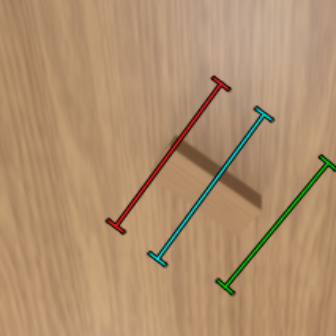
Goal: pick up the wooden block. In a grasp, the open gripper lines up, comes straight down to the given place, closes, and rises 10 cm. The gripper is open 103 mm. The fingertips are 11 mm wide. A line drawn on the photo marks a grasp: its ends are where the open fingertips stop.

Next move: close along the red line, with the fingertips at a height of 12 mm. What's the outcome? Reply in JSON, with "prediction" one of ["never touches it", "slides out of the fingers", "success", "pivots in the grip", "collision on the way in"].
{"prediction": "success"}
